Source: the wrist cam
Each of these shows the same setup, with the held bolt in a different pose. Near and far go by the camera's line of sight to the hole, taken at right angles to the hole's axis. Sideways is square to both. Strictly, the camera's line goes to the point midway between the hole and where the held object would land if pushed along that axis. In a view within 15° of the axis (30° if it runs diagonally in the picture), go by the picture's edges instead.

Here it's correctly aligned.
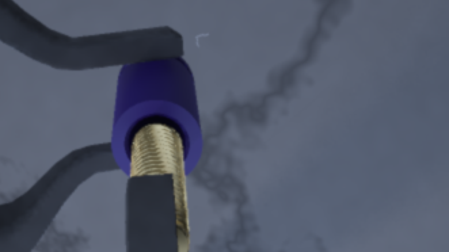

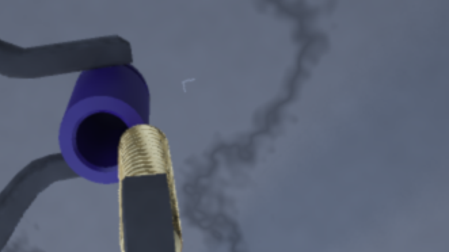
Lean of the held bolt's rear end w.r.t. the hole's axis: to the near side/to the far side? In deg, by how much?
Far side, 5.0°
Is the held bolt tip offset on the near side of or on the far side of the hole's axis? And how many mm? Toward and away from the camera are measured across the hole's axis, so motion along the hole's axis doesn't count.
Near side, 1.2 mm
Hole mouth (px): [103, 141]

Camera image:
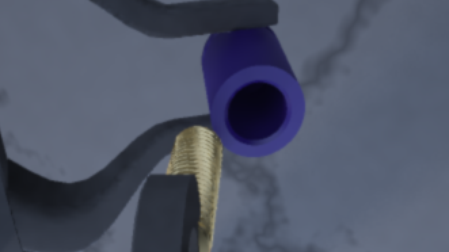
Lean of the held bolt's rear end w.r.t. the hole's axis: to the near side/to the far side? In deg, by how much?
Near side, 2.5°
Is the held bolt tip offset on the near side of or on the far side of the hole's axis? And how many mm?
Far side, 2.9 mm
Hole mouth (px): [257, 113]

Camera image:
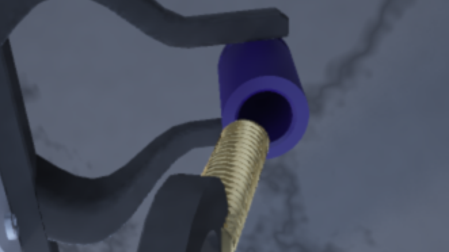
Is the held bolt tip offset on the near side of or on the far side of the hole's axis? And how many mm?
Near side, 1.3 mm
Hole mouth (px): [265, 119]

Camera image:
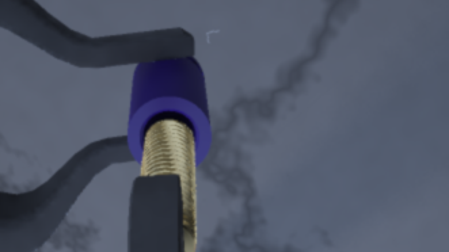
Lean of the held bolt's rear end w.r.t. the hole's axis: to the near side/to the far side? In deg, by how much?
Far side, 0.8°
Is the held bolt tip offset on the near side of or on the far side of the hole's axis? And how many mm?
Near side, 3.5 mm
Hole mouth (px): [169, 138]

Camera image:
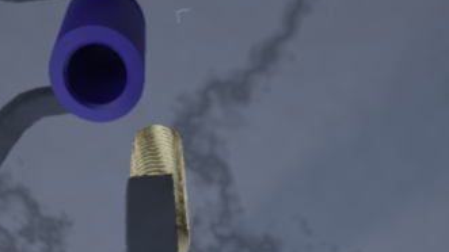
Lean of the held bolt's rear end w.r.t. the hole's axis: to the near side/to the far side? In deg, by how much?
0.0°
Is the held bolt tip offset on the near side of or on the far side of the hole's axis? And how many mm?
Far side, 8.4 mm
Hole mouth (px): [97, 76]

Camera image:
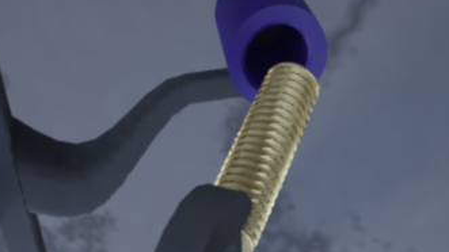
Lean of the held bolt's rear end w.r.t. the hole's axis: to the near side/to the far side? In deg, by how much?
Far side, 8.2°
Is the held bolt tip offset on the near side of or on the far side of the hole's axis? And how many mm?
Far side, 1.8 mm
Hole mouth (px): [277, 59]
